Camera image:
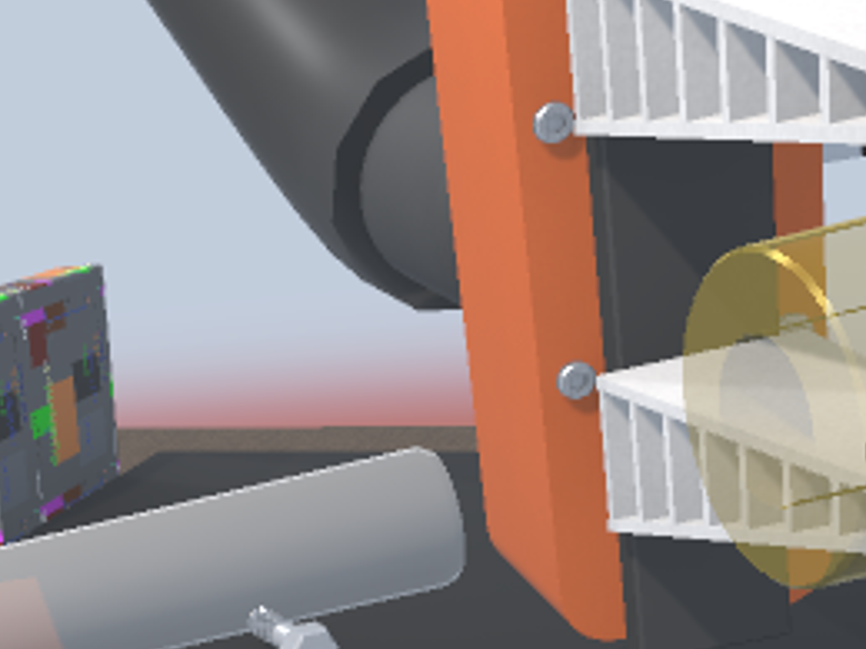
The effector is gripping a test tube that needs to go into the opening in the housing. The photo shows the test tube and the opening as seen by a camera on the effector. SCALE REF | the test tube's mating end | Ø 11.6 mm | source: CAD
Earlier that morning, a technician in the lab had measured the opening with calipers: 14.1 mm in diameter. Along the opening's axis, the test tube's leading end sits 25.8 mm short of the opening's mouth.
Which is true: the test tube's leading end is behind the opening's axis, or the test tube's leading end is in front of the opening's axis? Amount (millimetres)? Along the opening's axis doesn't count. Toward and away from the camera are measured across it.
Behind, 1 mm
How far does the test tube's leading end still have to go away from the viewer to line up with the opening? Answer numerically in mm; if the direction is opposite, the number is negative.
-1
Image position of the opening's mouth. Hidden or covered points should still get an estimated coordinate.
(764, 421)
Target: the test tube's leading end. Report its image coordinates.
(441, 514)
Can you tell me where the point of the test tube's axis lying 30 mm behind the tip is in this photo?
(81, 599)
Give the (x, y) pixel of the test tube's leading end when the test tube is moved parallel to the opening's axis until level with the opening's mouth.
(762, 438)
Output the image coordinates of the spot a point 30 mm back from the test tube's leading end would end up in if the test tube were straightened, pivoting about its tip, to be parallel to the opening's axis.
(81, 599)
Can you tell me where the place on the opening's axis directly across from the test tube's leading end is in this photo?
(441, 498)
